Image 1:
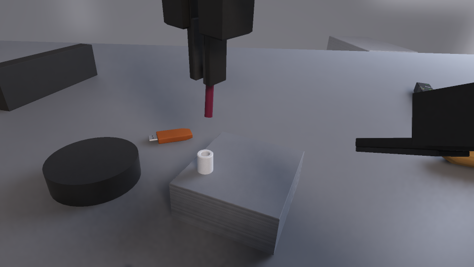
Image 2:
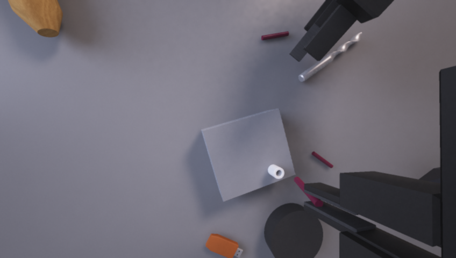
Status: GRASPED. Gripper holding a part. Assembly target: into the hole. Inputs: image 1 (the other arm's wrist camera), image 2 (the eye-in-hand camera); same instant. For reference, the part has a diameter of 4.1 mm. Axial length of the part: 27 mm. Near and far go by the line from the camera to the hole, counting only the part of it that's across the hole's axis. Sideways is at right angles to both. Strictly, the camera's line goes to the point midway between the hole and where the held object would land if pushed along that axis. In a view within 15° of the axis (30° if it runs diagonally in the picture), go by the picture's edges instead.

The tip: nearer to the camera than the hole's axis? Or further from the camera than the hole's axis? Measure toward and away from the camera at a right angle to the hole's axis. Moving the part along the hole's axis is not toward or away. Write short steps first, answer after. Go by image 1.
Image 1: tip at (208, 116), hole at (205, 153)
Image 2: tip at (296, 179), hole at (279, 173)
Let g be the gap along the axis, d the offset away from image 1's camera, and s the offset to the right in image 1
s ≈ 1.7 mm
In image 1 it looks 18.6 mm out along the axis: 0.84 g + 0.53 d = 18.6
In image 2 it looks -2.4 mm across the axis (down is positive): 0.97 d - 0.26 s = -2.4
Solving: g = 23.4 mm, d = -2.0 mm
Answer: Nearer
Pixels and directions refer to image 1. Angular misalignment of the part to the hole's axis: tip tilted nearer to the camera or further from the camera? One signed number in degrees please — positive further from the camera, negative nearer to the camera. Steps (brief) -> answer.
If it were straight, the part would be seen about 65° from end-on
It's seen about 78° from end-on
Its back end leans 78 - 65 = 13° further from the camera, so its tip points nearer to the camera
Answer: -13
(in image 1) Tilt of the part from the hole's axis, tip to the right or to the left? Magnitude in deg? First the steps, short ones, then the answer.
Tip at (208, 116)
10 mm back along its center line: (209, 97)
If it were straight, that would be at (208, 98)
The difference has a component of 0.8 px to the right
At about 2.02 px/mm, that's 0.8 / 2.02 = 0.4 mm
Its back end leans asin(0.4 / 10) = 2° that way, so its tip points to the left
Answer: Left, 2°
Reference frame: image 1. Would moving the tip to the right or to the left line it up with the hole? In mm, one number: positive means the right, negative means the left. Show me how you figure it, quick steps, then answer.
Tip at (208, 116), hole at (205, 153)
Gap along the axis ≈ 23.4 mm
Pushed straight in, it lands at (208, 155)
Its miss has a component of 3.1 px to the right
Scale that way ≈ 1.82 px/mm
Offset = 3.1 / 1.82 = 1.7 mm
Answer: -1.7
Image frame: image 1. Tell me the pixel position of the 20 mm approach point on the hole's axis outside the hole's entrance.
(205, 120)
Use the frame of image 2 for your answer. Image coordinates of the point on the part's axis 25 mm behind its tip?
(316, 201)
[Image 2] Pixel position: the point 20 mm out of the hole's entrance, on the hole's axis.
(293, 181)
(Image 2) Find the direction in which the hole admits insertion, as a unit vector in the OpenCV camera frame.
[-0.20, -0.04, 0.98]
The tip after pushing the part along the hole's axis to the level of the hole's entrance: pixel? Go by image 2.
(279, 170)
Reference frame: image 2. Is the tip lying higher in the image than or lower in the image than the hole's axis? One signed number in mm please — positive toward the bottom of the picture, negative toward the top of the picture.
-2.4
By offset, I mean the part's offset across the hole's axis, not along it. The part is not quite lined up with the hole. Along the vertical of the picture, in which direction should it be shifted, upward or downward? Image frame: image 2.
Downward
